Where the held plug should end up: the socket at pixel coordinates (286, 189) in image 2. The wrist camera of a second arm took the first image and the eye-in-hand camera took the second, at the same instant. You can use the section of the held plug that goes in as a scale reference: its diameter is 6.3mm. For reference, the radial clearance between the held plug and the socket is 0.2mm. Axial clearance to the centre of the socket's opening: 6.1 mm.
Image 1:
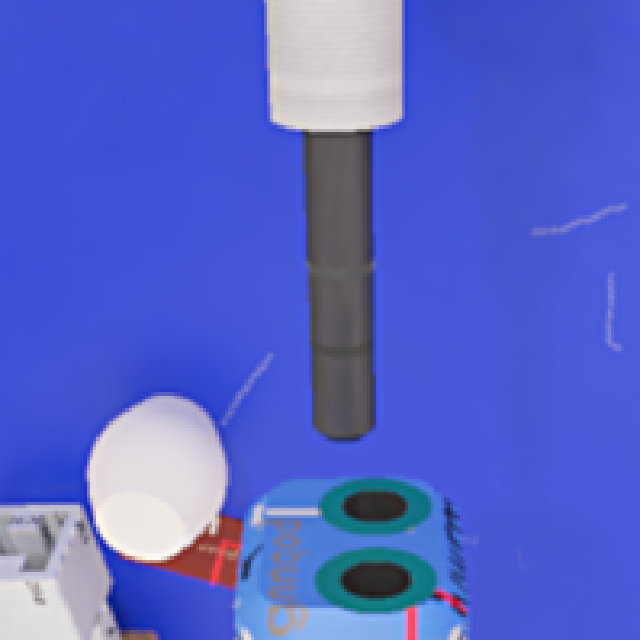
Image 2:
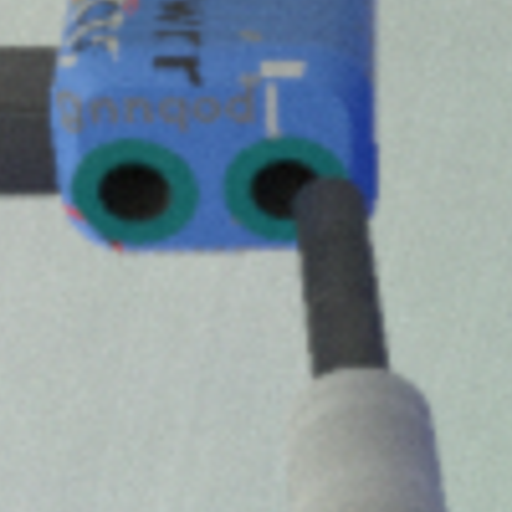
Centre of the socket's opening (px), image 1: (375, 506)
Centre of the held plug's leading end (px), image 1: (344, 433)
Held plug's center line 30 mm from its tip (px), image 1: (336, 116)
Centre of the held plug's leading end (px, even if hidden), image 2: (329, 200)
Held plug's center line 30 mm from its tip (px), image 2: (357, 425)
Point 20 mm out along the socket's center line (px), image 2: (281, 329)
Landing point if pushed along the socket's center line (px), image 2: (329, 160)
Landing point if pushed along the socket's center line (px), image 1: (345, 487)
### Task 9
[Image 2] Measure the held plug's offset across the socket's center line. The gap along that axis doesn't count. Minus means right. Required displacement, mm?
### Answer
4 mm
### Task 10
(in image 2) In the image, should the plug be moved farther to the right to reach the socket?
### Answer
No
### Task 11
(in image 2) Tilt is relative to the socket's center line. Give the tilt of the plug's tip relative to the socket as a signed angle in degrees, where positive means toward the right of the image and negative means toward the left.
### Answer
-4°
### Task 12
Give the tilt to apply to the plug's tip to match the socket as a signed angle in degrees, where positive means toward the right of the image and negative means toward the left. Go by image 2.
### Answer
+4°
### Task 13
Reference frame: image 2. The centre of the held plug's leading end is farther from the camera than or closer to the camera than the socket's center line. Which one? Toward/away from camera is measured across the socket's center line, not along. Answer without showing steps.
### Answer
Closer
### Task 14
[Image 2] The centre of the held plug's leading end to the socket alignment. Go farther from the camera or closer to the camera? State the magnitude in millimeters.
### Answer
Farther, 3 mm
